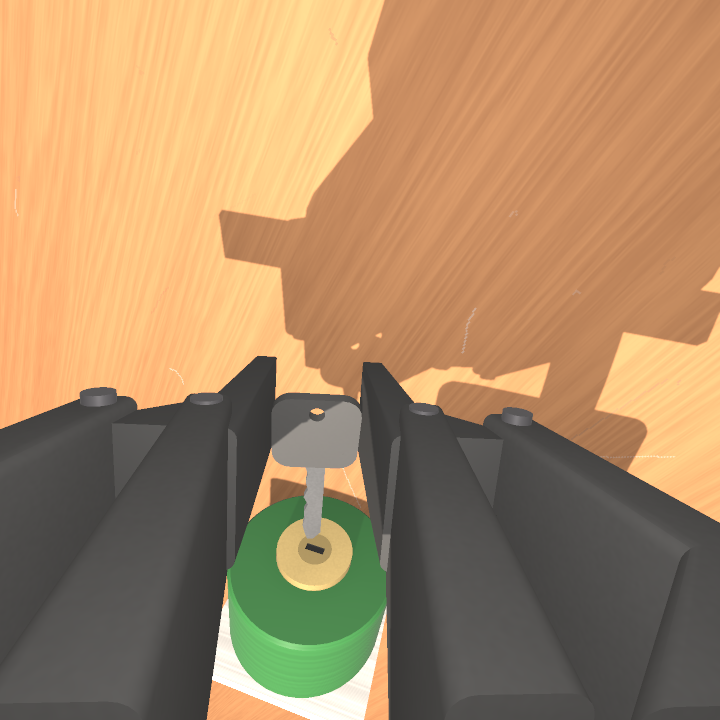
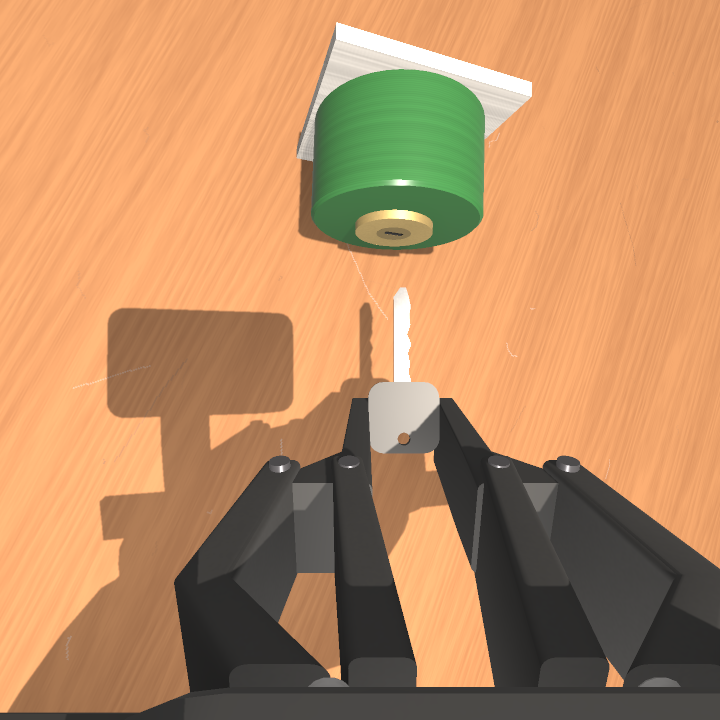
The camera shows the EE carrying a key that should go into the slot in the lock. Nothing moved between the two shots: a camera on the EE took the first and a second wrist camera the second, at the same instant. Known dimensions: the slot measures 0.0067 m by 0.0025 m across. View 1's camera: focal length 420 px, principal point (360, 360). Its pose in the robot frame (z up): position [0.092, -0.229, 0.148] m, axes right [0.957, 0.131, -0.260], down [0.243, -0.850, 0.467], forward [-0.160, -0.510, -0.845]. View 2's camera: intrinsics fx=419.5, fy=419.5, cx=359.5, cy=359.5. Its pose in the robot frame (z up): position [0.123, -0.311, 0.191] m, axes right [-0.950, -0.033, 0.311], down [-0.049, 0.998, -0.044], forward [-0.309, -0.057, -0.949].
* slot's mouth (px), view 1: (315, 548)
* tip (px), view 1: (310, 535)
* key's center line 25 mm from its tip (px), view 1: (313, 477)
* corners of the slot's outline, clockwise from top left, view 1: (307, 542), (325, 548), (322, 554), (304, 548)
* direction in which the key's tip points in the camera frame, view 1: [-0.10, 0.86, 0.50]
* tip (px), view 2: (402, 288)
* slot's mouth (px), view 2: (393, 233)
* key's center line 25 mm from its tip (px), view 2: (403, 365)
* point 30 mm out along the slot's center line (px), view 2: (391, 318)
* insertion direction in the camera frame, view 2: [0.03, -1.00, 0.06]
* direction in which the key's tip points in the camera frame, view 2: [0.00, -1.00, 0.05]
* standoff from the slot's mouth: 22 mm
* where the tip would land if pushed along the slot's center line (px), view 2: (404, 222)
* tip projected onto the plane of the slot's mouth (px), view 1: (305, 577)
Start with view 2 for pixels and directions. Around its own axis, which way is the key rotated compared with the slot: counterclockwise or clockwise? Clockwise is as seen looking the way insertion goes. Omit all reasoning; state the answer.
counterclockwise
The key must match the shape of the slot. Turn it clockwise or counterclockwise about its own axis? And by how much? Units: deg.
18° clockwise
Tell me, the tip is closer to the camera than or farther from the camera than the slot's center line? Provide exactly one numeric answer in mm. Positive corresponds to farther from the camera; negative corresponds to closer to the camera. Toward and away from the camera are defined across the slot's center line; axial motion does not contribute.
-10
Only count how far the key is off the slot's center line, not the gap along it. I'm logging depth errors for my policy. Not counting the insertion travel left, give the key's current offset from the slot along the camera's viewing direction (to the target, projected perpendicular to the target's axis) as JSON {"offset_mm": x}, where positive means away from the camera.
{"offset_mm": -10}
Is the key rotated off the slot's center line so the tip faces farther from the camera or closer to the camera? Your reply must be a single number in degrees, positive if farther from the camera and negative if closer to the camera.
-1
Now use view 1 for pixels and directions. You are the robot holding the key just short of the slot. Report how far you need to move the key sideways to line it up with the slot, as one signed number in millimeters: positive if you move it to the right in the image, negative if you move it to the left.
+2 mm
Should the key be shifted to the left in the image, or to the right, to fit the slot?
It should be shifted to the right.
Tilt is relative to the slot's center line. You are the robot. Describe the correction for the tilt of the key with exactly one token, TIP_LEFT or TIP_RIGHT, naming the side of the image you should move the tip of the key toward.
TIP_LEFT
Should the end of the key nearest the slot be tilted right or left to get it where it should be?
left
